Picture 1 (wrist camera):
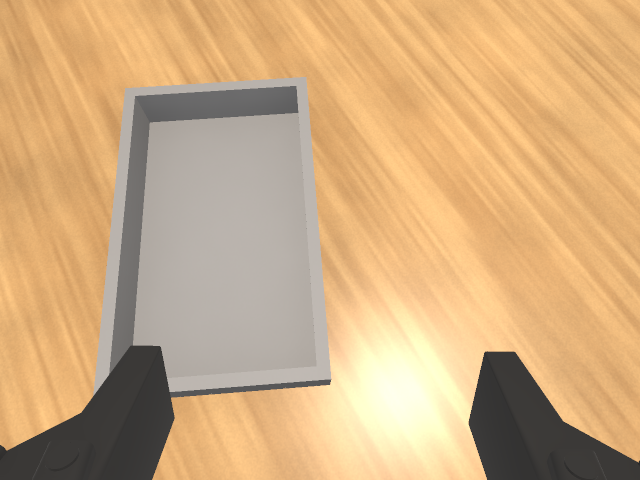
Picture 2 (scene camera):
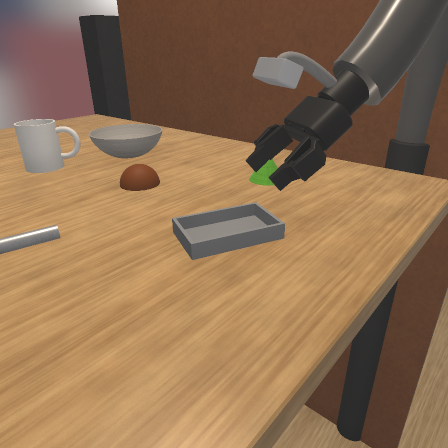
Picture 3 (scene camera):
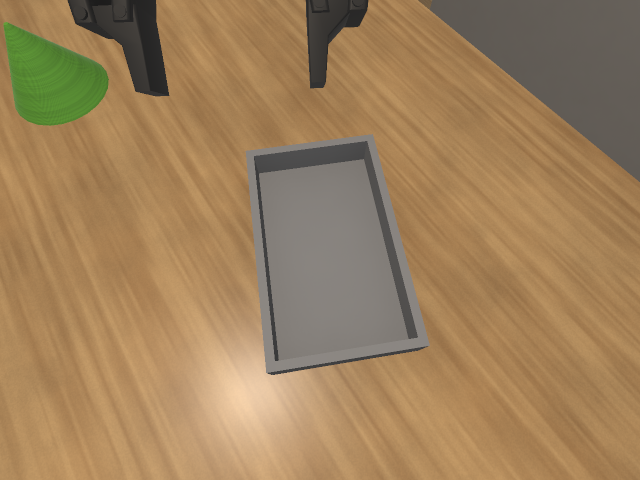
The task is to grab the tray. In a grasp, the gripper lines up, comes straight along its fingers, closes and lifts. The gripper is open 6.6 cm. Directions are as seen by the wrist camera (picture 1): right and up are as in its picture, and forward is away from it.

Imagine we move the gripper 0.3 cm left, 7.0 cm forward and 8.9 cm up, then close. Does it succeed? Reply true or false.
true
